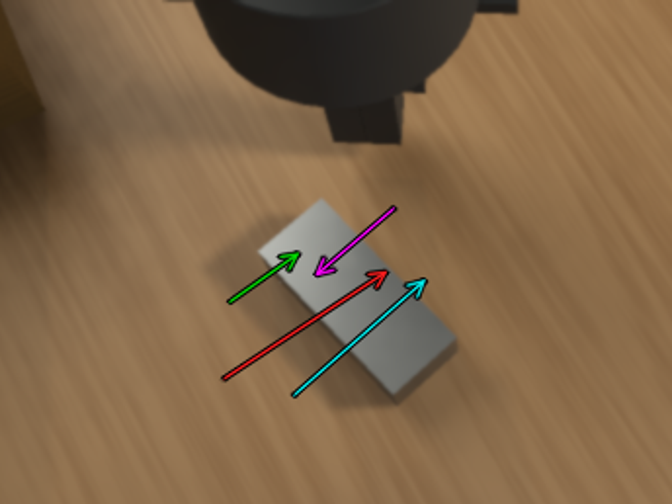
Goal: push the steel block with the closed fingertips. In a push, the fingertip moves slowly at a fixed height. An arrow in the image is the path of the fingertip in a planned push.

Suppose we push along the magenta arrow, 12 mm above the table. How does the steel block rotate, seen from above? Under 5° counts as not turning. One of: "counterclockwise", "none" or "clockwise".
counterclockwise
